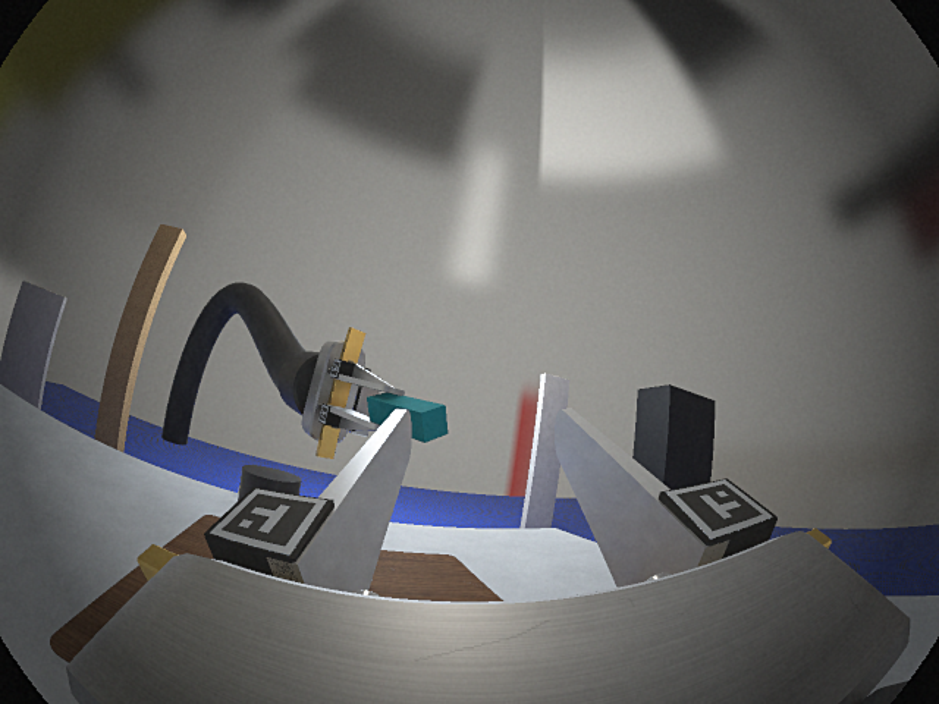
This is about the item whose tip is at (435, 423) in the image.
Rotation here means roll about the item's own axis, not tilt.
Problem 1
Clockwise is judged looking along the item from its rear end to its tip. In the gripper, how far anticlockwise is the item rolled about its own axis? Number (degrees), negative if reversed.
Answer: -25
